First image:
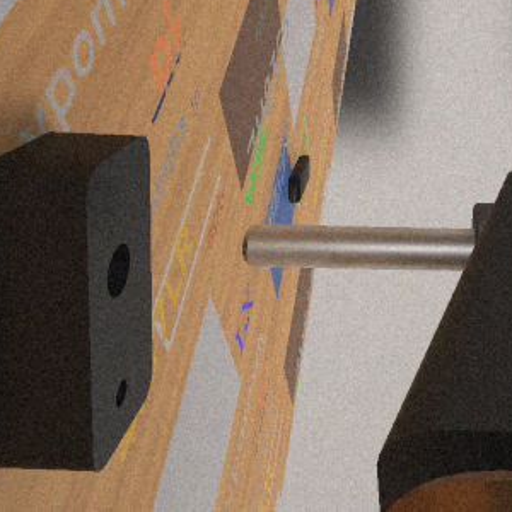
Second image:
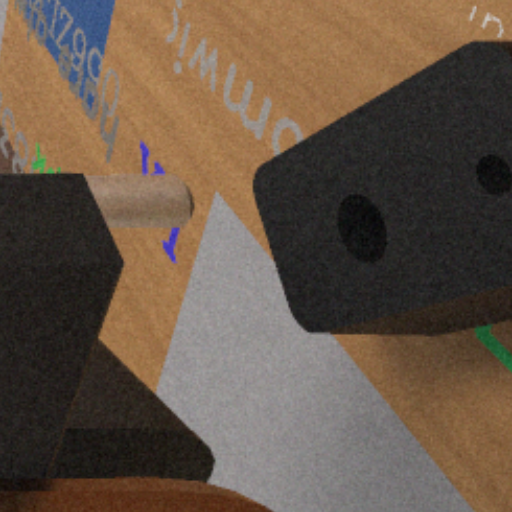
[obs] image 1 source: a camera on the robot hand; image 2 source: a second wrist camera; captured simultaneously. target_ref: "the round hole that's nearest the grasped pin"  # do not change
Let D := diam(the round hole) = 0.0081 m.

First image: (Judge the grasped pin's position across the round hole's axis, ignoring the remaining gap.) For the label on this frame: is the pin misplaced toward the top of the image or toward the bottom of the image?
Top
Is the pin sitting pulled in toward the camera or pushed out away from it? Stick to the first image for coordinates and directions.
Pushed out away from the camera, 2.2 mm.
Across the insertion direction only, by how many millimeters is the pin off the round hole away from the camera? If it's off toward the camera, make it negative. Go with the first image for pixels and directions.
+2.2 mm
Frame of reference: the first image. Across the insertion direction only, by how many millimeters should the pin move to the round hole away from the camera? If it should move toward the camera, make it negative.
-2.2 mm
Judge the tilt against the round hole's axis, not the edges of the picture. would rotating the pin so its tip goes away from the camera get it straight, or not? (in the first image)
no
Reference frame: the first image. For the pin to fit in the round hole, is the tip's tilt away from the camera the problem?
Yes
